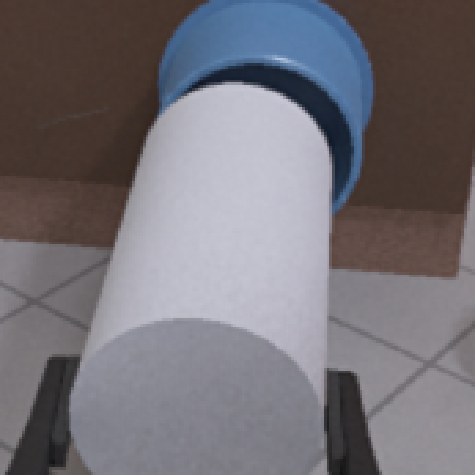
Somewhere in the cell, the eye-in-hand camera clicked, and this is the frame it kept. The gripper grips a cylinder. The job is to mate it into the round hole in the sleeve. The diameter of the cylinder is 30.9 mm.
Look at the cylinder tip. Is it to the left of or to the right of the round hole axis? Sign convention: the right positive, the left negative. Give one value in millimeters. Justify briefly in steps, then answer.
Tip at [236, 171], round hole at [256, 152]
Gap along the axis ≈ 4.9 mm
Pushed straight in, it lands at [238, 157]
Its miss has a component of 17.1 px to the left
Scale that way ≈ 6.08 px/mm
Offset = 17.1 / 6.08 = 2.8 mm
So: -2.8
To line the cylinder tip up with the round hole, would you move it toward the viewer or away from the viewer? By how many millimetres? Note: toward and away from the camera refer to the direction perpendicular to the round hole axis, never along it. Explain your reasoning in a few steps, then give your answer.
Tip at [236, 171], round hole at [256, 152]
Gap along the axis ≈ 4.9 mm
Pushed straight in, it lands at [238, 157]
Its miss has a component of 7.5 px away from the viewer
Scale that way ≈ 5.4 px/mm
Offset = 7.5 / 5.4 = 1.4 mm
So: Toward, 1.4 mm
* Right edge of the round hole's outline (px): [352, 166]
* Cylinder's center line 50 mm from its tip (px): [207, 350]
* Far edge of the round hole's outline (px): [244, 234]
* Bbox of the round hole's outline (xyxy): [161, 63, 353, 235]
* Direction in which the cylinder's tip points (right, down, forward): [0.08, -0.48, 0.87]
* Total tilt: 0 degrees
